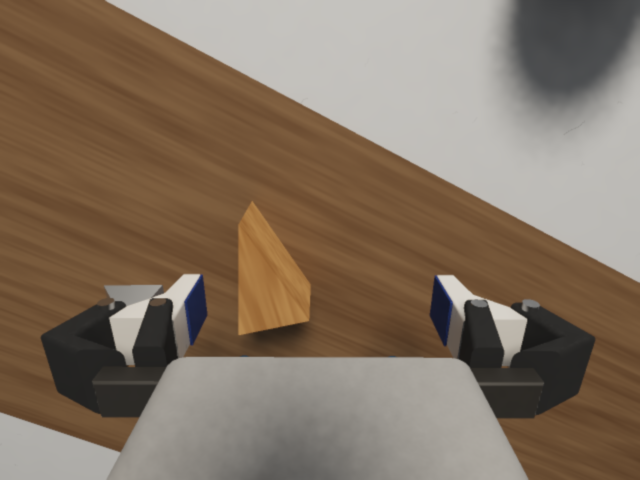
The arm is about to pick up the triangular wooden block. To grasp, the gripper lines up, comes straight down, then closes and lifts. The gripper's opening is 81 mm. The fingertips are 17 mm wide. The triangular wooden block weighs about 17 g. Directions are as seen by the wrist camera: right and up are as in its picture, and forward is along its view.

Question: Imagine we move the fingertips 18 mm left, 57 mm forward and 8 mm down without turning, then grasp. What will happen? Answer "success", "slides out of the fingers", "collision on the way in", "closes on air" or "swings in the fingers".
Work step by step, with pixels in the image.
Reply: Open fingertips: (203, 295) and (363, 296)
Their height above the table: 8 mm
Way in: clear.
The fingers overlap it by 26 mm from their tips.
Width at the pads: 30 mm
Once gripped, the pads press on it head-on.
Weight: about 17 g
Center of mass: (267, 278), 14 mm horizontally from the middle of where it's gripped
The pads can hold that.
Answer: success

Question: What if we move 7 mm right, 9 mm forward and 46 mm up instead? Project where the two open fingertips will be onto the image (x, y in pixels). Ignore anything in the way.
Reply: (230, 170) and (442, 171)

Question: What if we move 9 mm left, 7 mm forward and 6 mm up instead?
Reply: (186, 275) and (402, 276)

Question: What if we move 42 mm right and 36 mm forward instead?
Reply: (323, 283) and (503, 284)

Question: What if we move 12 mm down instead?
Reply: (205, 327) and (431, 328)

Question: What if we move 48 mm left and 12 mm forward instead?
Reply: (90, 290) and (299, 291)

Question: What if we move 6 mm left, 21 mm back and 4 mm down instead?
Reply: (165, 318) and (432, 319)
